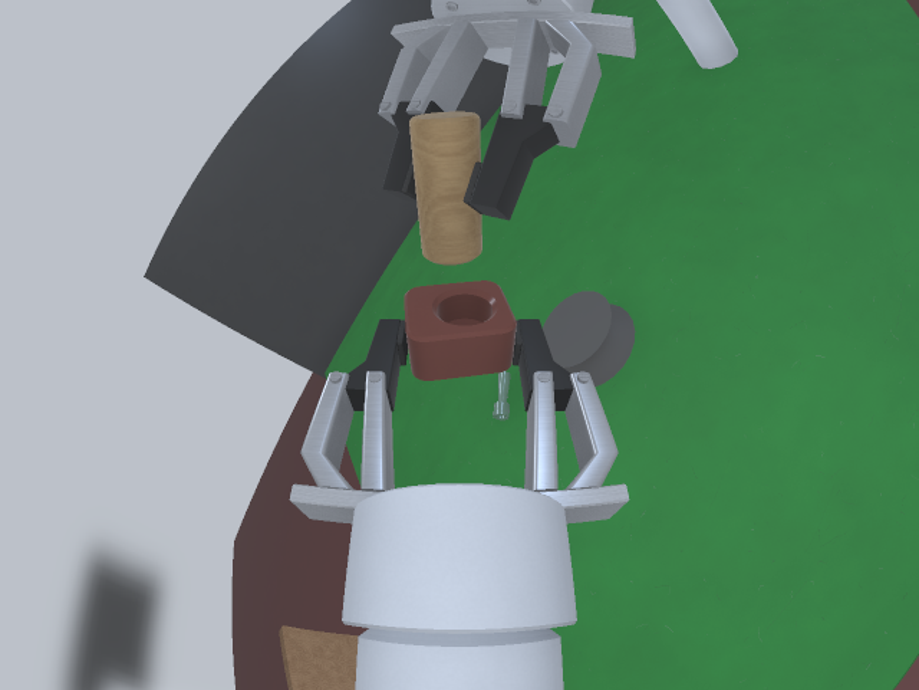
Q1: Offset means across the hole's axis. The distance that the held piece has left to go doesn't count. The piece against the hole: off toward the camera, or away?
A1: away

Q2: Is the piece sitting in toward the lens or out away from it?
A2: out

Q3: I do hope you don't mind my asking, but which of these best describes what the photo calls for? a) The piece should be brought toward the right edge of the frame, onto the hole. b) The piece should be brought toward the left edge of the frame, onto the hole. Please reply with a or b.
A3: a

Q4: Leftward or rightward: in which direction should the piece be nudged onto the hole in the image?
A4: Rightward

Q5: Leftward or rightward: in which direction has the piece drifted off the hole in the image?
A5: Leftward

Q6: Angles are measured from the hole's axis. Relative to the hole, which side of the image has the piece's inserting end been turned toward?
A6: Right

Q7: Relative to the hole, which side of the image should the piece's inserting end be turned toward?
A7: Left
